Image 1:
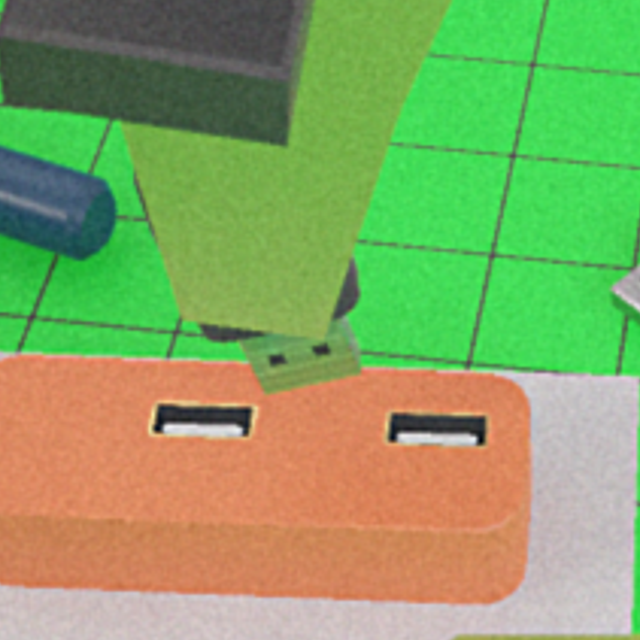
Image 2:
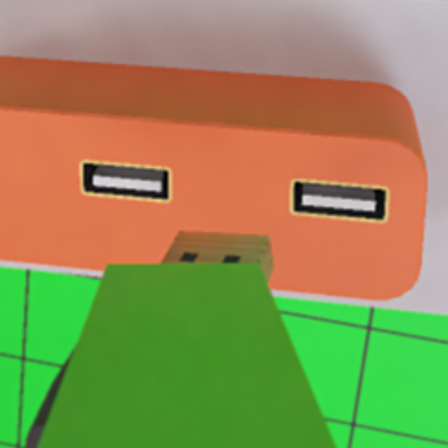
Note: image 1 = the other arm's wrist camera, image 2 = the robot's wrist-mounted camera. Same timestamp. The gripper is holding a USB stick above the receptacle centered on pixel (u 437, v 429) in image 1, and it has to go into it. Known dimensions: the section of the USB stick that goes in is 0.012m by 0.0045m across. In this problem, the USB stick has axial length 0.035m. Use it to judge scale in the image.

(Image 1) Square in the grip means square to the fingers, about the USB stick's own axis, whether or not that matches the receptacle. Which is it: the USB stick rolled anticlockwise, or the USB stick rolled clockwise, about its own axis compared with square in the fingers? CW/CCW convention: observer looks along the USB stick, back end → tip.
anticlockwise

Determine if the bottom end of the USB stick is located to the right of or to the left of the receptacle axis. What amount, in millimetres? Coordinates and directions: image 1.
13.9 mm left

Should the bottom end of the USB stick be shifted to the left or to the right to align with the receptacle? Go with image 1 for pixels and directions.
right

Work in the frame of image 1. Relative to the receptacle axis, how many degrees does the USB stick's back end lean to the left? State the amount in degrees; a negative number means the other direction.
10

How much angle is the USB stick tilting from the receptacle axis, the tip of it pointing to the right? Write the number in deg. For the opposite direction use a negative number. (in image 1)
10

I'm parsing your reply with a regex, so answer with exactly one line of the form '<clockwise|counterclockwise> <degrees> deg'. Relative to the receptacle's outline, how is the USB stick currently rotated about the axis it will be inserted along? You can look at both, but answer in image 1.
counterclockwise 10 deg

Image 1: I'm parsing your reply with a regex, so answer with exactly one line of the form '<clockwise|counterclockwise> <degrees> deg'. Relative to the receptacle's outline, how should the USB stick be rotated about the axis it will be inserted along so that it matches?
clockwise 10 deg
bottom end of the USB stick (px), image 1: [313, 373]
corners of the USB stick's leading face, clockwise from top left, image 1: [263, 370], [360, 348], [362, 376], [264, 397]
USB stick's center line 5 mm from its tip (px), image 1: [300, 344]
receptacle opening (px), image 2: [338, 200]
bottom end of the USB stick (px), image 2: [226, 248]
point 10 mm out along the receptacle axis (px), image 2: [341, 247]
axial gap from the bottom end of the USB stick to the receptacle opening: 11.1 mm
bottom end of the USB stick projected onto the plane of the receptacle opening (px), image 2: [234, 197]
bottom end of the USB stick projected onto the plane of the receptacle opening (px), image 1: [323, 430]

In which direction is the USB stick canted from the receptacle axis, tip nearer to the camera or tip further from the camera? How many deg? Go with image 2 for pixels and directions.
1° further

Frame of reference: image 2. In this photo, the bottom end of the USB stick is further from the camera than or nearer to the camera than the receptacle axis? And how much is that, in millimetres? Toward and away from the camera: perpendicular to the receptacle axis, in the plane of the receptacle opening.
1.1 mm further

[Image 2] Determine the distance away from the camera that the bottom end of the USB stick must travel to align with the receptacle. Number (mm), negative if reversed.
-1.1
